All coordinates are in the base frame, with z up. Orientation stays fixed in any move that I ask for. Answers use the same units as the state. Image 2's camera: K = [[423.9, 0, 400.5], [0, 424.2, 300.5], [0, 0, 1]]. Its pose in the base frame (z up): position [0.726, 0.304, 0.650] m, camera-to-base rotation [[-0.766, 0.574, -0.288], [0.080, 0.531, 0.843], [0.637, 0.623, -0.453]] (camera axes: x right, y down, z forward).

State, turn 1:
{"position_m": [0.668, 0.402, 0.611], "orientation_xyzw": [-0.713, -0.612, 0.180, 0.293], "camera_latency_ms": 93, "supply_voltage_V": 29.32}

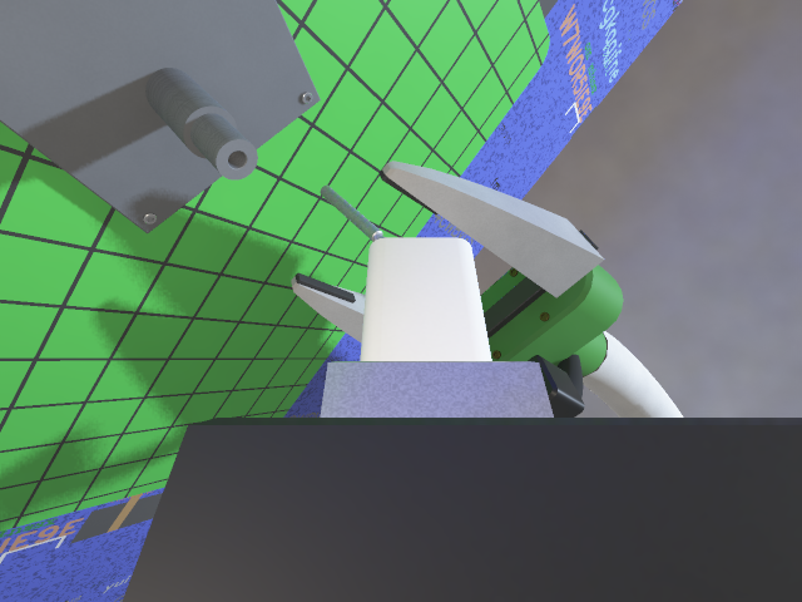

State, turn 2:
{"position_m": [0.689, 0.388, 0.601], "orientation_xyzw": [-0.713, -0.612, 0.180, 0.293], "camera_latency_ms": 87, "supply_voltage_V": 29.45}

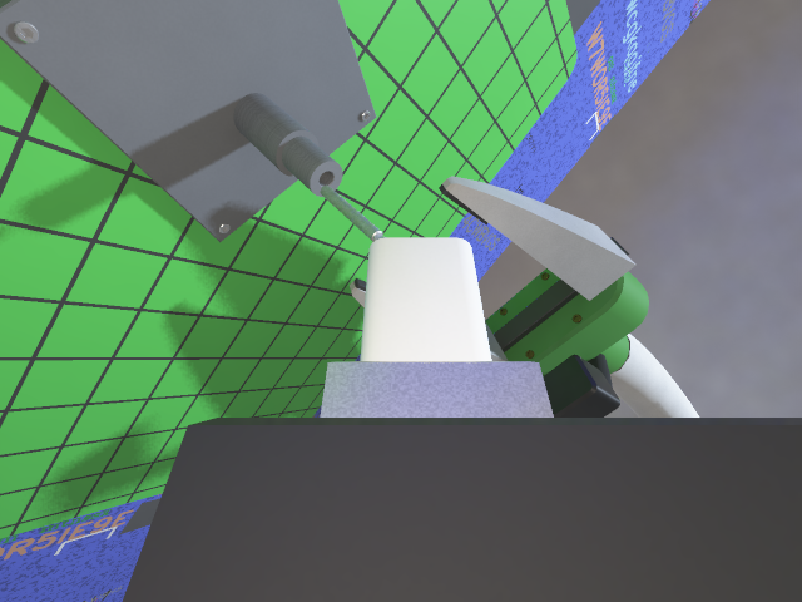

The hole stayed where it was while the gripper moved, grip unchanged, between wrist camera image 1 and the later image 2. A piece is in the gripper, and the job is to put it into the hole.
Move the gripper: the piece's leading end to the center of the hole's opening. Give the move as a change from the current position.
[-0.004, 0.001, -0.005]

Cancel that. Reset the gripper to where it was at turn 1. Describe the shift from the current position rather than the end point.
[-0.021, 0.014, 0.010]
